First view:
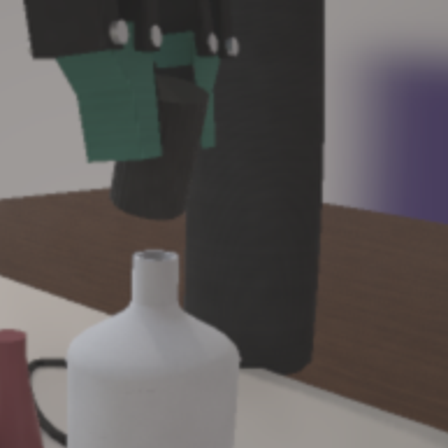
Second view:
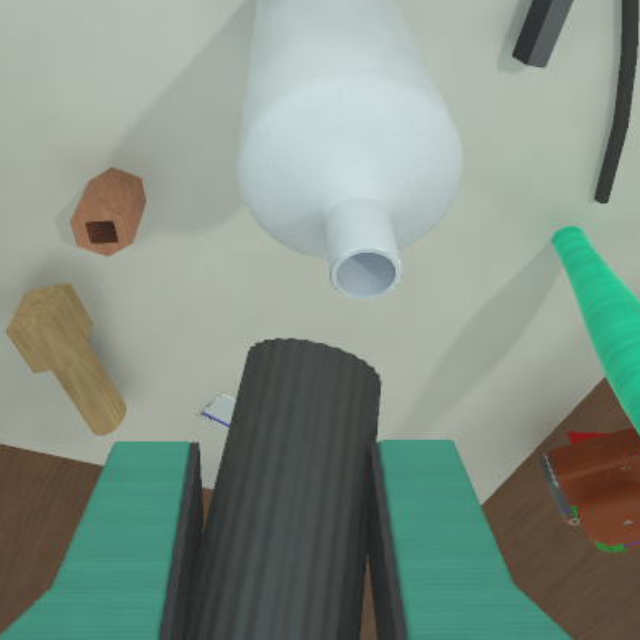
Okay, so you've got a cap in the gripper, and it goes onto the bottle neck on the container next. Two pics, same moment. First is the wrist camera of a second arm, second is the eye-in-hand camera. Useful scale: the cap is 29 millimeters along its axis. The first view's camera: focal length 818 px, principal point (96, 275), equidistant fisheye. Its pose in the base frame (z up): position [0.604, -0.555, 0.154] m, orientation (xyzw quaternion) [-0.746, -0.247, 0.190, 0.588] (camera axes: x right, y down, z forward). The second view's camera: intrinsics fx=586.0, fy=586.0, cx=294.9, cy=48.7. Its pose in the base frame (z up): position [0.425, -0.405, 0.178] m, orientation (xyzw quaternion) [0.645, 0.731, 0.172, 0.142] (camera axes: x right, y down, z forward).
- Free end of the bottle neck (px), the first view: (156, 255)
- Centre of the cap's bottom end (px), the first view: (147, 201)
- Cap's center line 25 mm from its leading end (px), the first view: (166, 104)
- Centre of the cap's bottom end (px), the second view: (313, 369)
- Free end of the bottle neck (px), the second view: (366, 274)
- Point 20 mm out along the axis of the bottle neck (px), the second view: (385, 395)
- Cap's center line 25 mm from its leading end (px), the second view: (272, 616)
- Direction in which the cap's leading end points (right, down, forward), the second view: [0.20, -0.65, 0.73]
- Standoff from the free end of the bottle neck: 15 mm
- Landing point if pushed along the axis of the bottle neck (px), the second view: (309, 282)
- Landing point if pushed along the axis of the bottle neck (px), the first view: (146, 263)

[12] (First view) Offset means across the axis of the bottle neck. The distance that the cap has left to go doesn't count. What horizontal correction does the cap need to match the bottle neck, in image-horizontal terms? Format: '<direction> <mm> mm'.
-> right 2 mm

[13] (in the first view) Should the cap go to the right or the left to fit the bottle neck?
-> It should go to the right.

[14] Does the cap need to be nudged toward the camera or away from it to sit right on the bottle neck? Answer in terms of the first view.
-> Away from it

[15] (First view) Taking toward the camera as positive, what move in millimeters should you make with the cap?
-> -9 mm

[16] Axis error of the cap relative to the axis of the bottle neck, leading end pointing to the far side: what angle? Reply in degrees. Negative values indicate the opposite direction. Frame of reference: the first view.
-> 18

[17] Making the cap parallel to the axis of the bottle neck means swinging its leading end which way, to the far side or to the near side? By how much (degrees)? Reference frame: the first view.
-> Near side, 18°
